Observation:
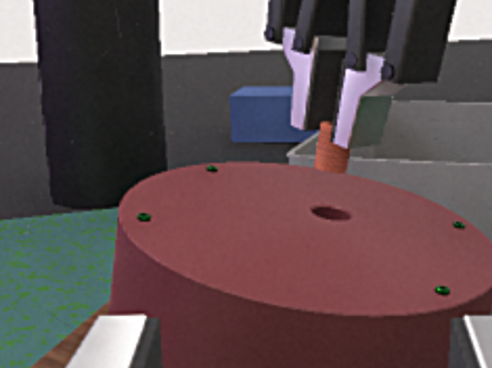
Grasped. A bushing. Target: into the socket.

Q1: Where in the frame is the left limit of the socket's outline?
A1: (311, 209)
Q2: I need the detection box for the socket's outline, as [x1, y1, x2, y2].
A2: [311, 205, 351, 220]
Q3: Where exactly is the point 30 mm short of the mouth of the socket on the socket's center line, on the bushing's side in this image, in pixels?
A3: (345, 130)
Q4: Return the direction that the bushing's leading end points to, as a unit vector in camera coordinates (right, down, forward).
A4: [-0.15, 0.97, 0.17]
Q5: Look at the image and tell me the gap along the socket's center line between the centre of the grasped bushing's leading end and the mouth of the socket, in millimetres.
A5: 16.5
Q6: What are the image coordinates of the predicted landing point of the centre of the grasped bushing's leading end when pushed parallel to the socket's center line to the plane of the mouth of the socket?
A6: (323, 213)
